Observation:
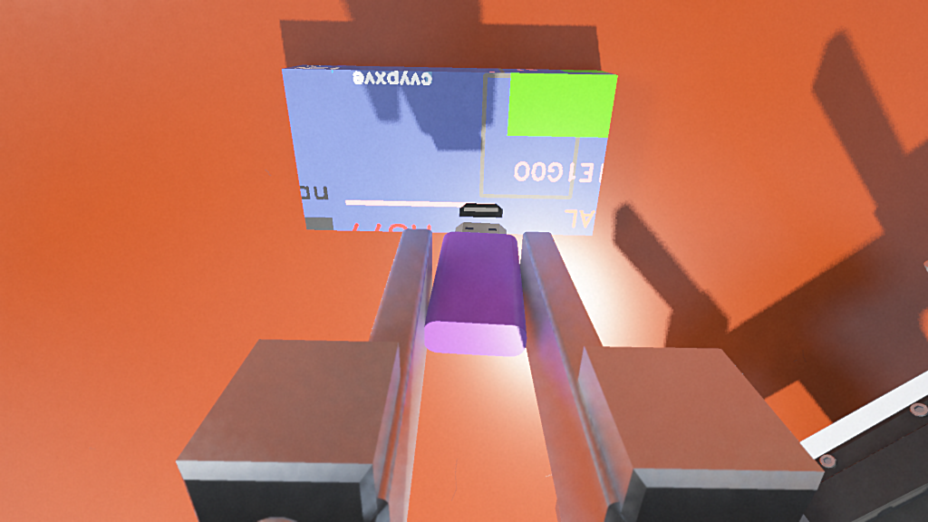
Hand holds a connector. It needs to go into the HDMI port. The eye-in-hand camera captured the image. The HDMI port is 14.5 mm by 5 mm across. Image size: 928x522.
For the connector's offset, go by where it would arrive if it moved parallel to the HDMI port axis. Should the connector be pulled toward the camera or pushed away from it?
pushed
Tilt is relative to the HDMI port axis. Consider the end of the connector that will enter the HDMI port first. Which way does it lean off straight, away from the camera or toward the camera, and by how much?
Toward the camera, 2.3°
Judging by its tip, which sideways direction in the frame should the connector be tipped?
Left
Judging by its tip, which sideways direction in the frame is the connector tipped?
Right
